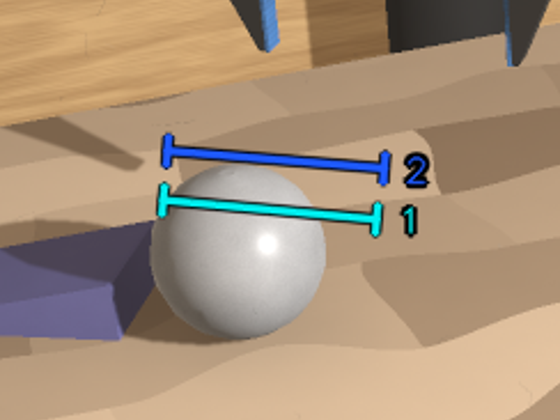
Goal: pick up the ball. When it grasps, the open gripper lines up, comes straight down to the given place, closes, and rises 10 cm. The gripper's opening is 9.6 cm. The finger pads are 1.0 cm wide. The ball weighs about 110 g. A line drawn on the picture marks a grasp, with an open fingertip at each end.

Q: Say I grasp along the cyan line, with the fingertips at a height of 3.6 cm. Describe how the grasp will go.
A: A finger catches its edge, and pushes it aside.
